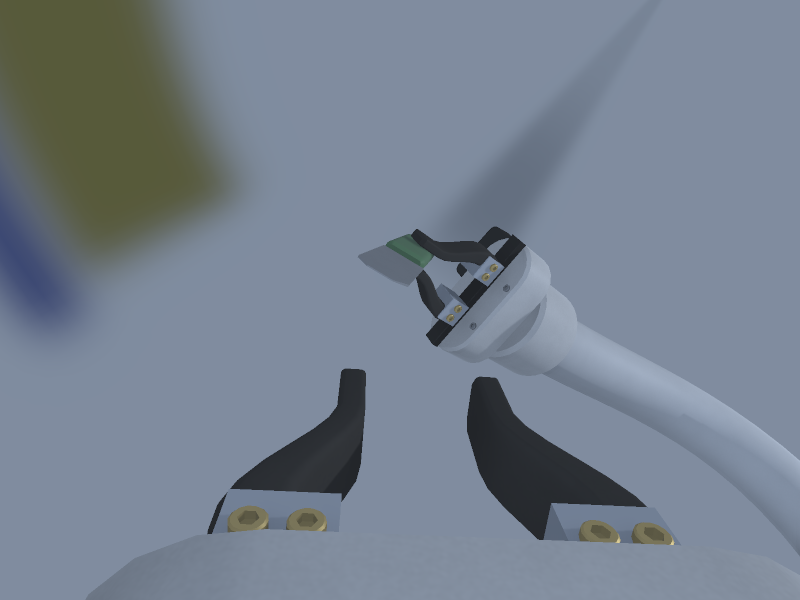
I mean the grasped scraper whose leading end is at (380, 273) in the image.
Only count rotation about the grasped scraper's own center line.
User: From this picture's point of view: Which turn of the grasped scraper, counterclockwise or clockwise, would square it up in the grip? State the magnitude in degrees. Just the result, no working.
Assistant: Clockwise, 9°

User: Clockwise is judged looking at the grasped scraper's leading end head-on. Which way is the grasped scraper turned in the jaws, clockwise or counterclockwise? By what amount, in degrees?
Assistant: Counterclockwise, 9°

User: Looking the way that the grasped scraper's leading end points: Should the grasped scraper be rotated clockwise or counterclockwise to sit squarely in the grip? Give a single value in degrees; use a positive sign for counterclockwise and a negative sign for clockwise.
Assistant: 9
